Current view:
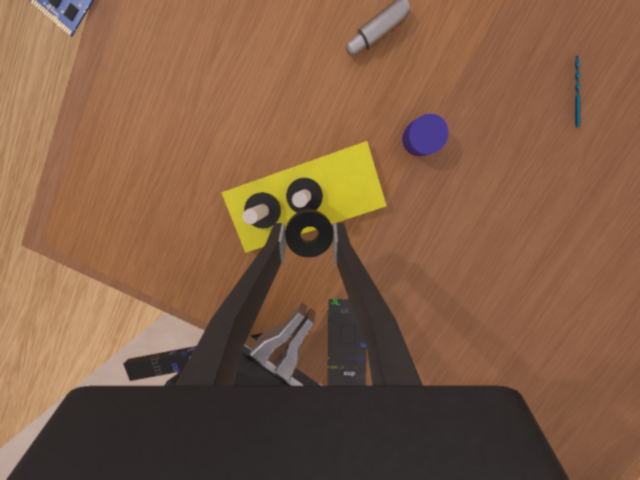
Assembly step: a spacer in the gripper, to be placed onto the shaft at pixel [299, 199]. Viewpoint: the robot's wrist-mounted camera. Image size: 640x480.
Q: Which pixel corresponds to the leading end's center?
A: (308, 232)

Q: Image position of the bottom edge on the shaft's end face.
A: (299, 207)

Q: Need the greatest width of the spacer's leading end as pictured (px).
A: 47

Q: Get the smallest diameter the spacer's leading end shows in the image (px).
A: 44

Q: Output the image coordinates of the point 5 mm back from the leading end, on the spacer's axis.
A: (309, 235)

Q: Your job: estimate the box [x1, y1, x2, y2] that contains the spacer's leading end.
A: [285, 209, 332, 254]

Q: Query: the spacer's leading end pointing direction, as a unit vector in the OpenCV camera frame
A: [-0.12, -0.36, 0.93]

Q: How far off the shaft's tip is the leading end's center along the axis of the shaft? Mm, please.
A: Unclear when looking along the axis: about 8 to 30 mm. A look from the side would help.

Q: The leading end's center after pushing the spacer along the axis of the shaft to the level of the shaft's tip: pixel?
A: (311, 226)

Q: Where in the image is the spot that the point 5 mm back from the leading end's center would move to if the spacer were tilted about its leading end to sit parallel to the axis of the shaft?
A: (308, 233)

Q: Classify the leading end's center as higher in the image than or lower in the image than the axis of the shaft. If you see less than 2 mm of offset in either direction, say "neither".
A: lower

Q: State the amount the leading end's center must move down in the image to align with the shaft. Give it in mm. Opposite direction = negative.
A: -19.0

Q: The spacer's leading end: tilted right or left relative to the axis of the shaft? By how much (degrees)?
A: Can't tell exactly from this view: probably between 15° left and 13° right. I'd look again from closer, or from another side.

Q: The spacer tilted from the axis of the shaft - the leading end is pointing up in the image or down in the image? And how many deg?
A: Can't tell exactly from this view: somewhere between 31° up and 2° up. A closer look or another angle would help.
